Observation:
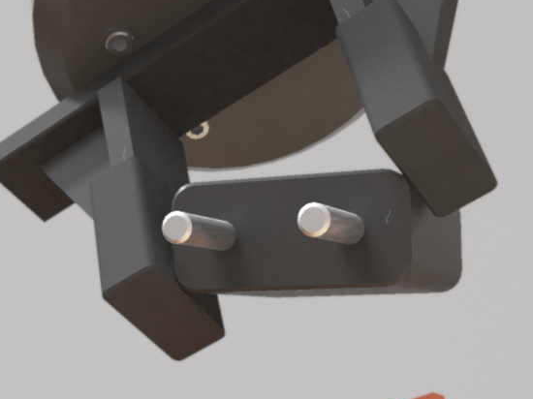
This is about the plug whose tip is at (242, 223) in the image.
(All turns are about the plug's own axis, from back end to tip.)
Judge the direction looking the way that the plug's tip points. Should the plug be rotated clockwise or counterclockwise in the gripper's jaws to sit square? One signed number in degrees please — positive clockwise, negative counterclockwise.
26.2
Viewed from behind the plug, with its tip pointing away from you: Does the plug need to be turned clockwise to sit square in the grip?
Yes
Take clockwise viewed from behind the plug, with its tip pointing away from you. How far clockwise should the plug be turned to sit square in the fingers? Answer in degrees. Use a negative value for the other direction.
26.2
